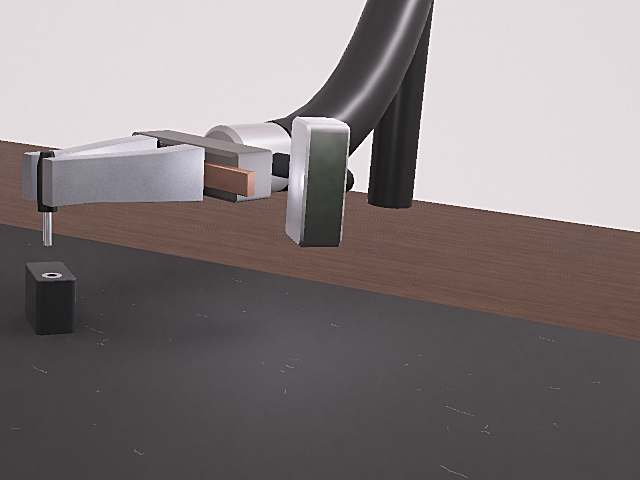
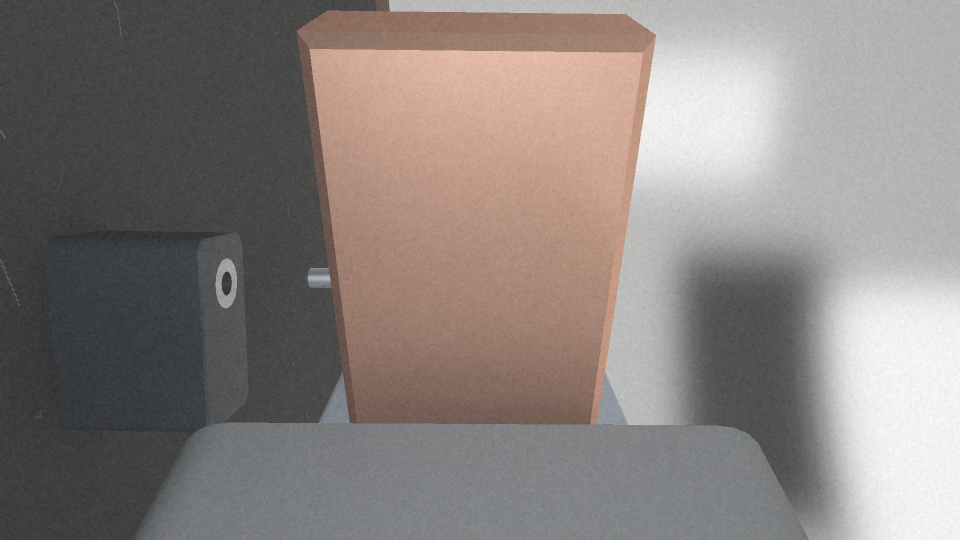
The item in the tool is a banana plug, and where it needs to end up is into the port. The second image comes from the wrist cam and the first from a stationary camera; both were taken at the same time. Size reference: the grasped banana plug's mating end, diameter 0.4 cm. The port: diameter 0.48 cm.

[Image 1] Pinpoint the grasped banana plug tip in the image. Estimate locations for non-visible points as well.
(47, 246)

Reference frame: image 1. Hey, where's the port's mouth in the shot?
(52, 275)

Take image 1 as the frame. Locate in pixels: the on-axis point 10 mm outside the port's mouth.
(52, 256)

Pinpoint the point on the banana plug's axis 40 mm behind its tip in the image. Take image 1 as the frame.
(47, 166)

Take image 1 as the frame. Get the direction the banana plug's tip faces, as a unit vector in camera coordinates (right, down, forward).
[-0.06, 0.97, 0.23]

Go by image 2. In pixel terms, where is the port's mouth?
(226, 283)

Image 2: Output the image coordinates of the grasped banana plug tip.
(307, 277)

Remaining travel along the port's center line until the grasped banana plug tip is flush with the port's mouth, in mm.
15 mm

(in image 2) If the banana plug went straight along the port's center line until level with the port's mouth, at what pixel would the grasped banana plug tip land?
(232, 276)

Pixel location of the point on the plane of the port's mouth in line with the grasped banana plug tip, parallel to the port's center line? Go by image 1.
(46, 276)

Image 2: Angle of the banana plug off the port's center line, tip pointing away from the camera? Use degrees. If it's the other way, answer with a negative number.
-1

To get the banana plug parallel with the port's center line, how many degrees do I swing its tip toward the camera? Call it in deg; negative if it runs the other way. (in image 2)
-1

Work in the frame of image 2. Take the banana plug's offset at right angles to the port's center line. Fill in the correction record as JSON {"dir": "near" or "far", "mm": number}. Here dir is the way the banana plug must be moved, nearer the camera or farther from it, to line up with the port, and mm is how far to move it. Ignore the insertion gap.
{"dir": "near", "mm": 2}

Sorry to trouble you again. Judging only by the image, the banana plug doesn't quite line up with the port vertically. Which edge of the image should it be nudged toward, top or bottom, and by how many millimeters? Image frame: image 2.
Bottom, 1 mm

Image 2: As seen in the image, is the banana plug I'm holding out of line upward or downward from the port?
upward
